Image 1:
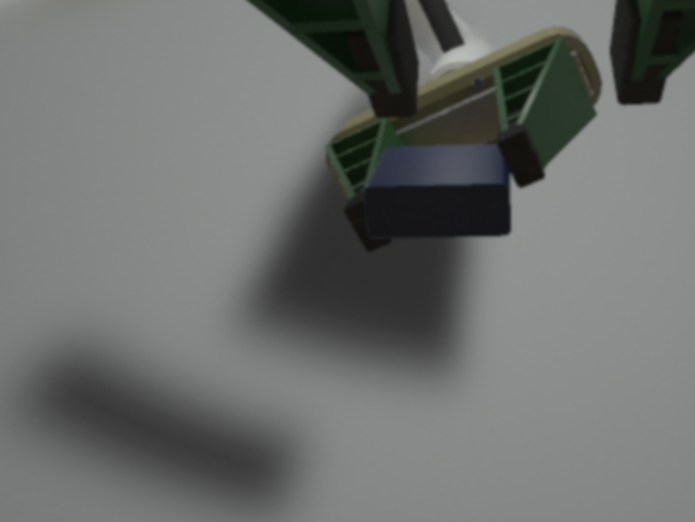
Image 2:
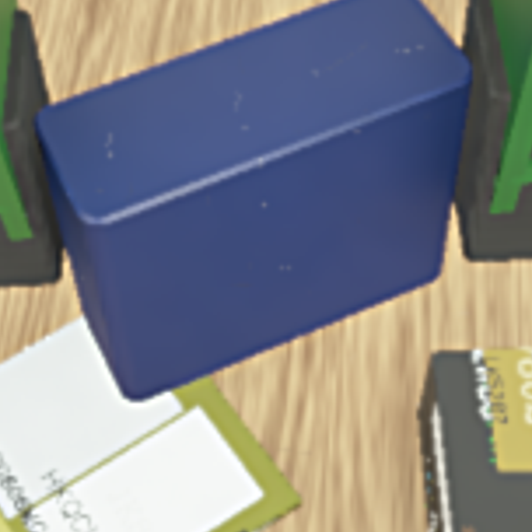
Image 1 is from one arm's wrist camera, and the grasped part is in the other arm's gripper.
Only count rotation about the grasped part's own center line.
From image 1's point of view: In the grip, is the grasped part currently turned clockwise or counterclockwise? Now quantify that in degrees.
23.0° clockwise
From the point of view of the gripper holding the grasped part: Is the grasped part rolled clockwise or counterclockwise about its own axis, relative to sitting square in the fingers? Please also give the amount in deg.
23.0° counterclockwise
